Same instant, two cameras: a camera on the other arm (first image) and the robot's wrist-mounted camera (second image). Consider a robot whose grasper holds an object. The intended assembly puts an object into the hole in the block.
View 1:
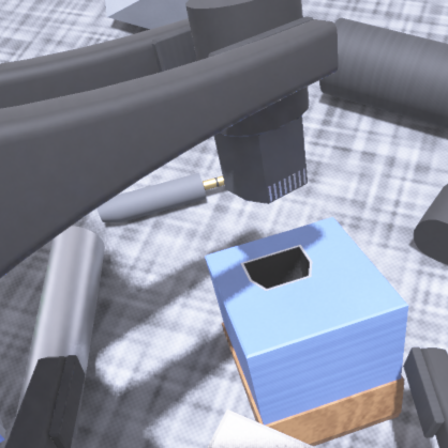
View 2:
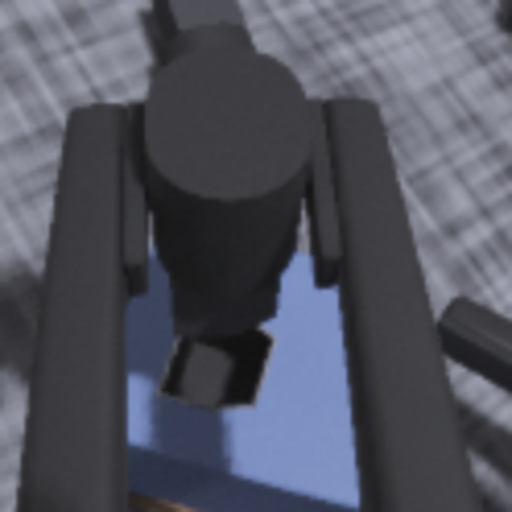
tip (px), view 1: (270, 185)
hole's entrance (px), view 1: (279, 268)
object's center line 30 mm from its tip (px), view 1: (248, 34)
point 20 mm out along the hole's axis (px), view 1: (269, 200)
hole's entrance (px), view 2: (220, 359)
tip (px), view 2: (223, 283)
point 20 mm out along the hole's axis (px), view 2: (221, 300)
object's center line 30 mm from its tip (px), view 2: (226, 153)
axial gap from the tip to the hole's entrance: 23.7 mm
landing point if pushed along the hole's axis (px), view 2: (221, 354)
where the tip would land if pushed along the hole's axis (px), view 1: (282, 267)
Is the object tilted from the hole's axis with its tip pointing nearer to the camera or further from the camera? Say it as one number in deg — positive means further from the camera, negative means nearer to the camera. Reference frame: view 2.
0.0
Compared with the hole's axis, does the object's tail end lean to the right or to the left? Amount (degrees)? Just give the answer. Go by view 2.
0.0°
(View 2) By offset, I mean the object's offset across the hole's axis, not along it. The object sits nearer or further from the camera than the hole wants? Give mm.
Further, 0.7 mm.
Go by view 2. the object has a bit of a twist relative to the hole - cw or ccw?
ccw
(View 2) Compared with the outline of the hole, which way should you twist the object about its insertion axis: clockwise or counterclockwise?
Twist it clockwise.
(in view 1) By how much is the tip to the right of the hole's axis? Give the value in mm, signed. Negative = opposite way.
+0.8
